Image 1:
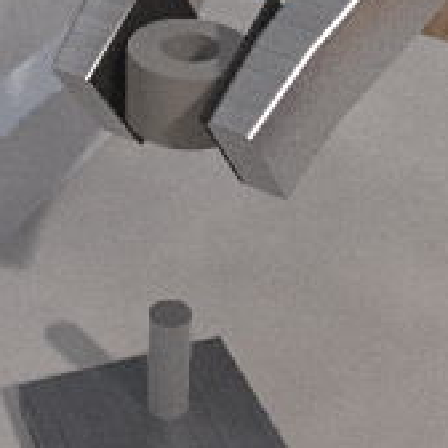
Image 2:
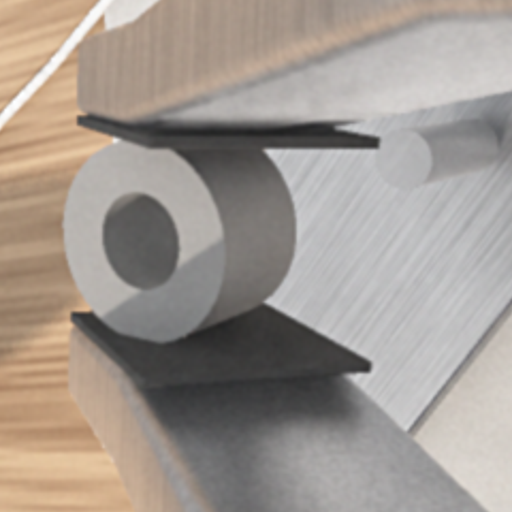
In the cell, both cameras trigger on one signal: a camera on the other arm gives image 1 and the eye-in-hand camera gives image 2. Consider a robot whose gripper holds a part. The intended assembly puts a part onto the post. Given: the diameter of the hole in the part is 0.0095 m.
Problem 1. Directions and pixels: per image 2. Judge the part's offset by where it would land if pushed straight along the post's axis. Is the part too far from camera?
Yes

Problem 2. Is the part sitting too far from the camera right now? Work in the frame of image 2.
Yes

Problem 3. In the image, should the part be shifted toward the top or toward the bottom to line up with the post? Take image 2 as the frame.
Toward the top
